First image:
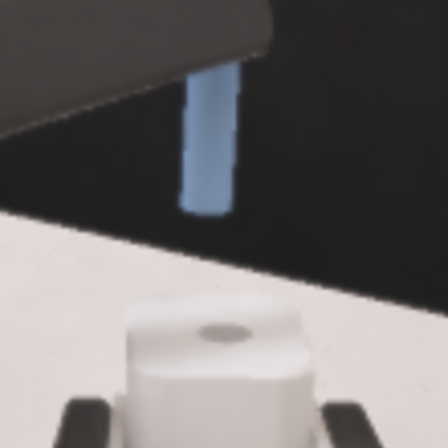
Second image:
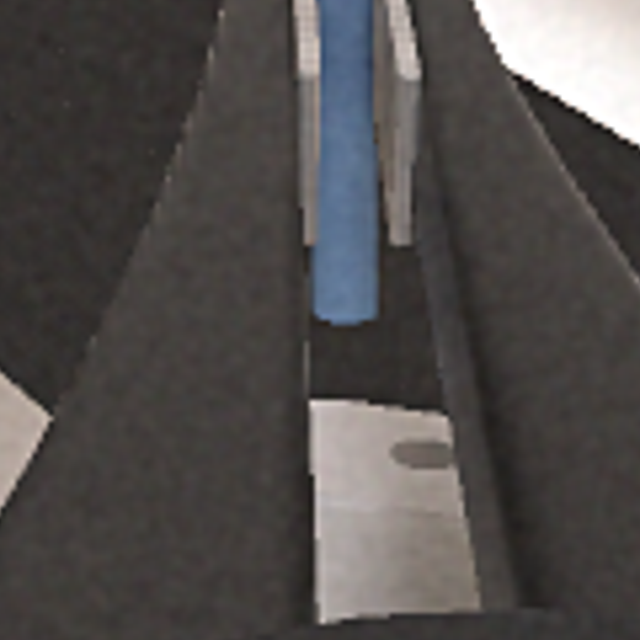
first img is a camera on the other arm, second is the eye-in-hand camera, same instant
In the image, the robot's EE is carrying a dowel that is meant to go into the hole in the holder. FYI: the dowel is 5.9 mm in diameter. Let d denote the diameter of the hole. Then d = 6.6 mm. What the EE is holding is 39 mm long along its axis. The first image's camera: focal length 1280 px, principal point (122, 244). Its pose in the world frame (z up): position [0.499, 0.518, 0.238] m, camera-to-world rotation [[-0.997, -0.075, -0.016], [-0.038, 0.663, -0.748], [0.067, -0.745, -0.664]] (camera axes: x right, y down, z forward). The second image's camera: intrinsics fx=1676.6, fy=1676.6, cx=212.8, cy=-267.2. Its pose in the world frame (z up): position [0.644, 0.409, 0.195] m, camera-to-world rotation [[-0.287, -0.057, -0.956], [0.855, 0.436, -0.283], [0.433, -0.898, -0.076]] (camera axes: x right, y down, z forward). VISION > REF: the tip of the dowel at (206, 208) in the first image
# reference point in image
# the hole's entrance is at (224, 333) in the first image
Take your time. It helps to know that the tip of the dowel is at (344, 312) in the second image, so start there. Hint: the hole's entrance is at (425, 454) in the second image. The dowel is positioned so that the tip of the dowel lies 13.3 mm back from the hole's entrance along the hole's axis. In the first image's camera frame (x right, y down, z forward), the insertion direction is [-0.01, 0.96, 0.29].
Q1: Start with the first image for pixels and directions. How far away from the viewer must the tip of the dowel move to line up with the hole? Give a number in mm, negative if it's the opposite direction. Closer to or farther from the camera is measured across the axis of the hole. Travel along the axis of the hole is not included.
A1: -7.3
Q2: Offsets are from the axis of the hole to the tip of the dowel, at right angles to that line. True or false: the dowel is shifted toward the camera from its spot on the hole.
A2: False
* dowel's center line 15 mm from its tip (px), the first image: (212, 84)
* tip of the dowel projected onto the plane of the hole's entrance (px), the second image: (342, 452)
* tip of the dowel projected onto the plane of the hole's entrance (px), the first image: (203, 311)
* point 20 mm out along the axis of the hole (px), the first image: (230, 168)
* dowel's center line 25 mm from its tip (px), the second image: (341, 44)
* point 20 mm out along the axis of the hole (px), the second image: (429, 242)
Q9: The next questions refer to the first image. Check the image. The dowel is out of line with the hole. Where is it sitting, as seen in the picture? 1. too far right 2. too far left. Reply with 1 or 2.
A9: 2
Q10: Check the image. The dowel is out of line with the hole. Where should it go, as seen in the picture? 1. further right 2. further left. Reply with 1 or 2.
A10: 1
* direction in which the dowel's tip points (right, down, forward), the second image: [0.01, 1.00, -0.02]
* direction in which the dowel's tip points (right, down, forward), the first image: [-0.03, 0.97, 0.26]
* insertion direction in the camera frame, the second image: [-0.02, 1.00, 0.02]
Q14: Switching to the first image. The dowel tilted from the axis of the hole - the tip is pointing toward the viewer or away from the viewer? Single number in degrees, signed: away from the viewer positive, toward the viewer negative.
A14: -2
